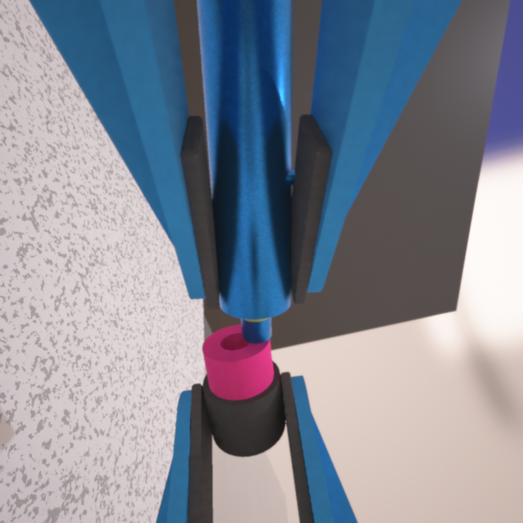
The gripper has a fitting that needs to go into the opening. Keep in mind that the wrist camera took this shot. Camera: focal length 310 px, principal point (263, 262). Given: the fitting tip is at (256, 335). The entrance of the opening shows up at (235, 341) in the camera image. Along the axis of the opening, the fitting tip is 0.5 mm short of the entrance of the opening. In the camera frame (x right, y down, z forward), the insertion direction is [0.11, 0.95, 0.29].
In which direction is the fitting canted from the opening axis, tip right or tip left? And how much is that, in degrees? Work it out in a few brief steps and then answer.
Tip at (256, 335)
50 mm back along its center line: (248, 93)
If it were straight, that would be at (224, 97)
The difference has a component of 23.4 px right
At about 5.48 px/mm, that's 23.4 / 5.48 = 4.3 mm
Its tail end leans asin(4.3 / 50) = 5° that way, so its tip points left
So: 5 degrees left

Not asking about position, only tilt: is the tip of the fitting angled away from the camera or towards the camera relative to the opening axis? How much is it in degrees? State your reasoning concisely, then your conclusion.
If it were straight, the fitting would be seen about 60° from end-on
It's seen about 58° from end-on
Its tail end leans 60 - 58 = 2° towards the camera, so its tip points away from the camera
So: 2 degrees away

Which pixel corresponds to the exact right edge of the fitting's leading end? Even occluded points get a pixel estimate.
(271, 334)

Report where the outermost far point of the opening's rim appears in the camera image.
(235, 333)

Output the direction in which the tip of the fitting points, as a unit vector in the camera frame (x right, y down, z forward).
[0.02, 0.95, 0.32]

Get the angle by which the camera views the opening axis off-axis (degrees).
60

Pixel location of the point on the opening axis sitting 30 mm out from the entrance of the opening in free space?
(215, 211)

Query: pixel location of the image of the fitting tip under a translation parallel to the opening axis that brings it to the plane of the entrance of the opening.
(256, 337)
